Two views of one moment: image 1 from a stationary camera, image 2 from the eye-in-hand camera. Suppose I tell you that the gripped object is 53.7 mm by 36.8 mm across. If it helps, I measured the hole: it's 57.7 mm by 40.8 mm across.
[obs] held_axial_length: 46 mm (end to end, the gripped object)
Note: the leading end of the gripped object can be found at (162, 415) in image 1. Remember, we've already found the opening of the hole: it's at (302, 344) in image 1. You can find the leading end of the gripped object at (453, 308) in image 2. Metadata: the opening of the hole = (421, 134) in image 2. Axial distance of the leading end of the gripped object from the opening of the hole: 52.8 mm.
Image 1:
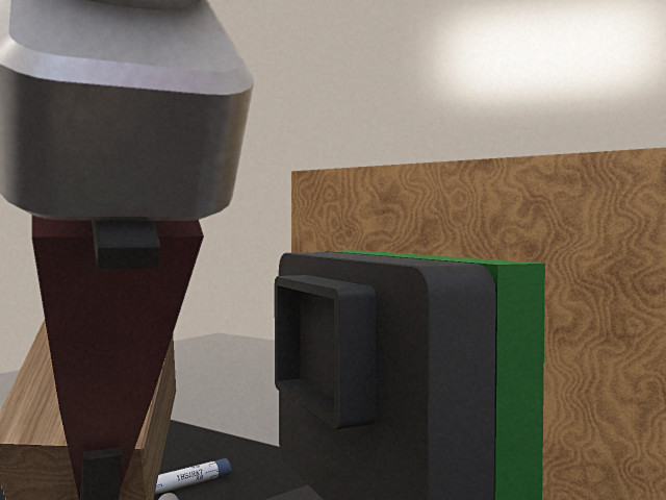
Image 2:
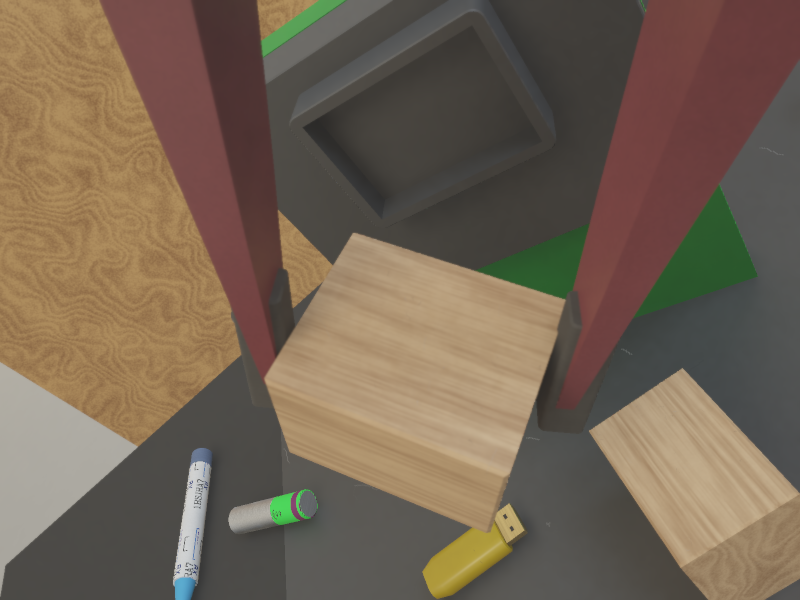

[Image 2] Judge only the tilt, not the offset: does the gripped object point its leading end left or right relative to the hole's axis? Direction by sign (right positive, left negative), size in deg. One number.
18

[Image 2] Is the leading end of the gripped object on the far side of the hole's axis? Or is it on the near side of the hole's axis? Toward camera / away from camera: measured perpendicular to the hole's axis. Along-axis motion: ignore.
Far side

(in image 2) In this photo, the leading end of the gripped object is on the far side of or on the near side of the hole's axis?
Far side

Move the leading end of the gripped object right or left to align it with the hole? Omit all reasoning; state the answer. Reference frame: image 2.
Left

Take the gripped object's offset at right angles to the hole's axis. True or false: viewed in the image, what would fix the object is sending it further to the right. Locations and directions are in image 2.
False

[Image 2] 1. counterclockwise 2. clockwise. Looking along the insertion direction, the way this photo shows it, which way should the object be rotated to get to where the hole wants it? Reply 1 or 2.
1

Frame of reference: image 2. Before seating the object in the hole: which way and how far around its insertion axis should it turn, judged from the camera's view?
counterclockwise 36°

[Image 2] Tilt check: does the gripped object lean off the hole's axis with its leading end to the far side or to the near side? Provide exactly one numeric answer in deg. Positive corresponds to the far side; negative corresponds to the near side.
-8

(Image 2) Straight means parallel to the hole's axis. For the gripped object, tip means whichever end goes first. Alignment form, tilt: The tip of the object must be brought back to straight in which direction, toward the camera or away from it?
The tip must be brought back 8° away from the camera.

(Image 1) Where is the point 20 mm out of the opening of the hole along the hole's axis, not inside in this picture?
(252, 348)

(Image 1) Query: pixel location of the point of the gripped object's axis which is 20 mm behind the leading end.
(103, 413)

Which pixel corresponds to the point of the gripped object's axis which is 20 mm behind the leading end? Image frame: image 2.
(424, 370)

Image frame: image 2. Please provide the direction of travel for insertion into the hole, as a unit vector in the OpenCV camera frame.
[0.08, -0.72, 0.69]

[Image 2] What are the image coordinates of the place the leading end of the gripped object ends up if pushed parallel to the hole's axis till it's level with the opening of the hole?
(458, 184)

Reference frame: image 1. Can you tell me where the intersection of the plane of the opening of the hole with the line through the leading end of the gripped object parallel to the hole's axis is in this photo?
(302, 399)

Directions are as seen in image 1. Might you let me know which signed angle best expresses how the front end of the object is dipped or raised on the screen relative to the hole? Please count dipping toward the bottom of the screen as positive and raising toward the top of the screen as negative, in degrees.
+8°

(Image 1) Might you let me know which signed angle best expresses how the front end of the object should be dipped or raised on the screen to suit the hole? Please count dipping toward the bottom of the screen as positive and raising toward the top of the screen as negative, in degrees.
-8°
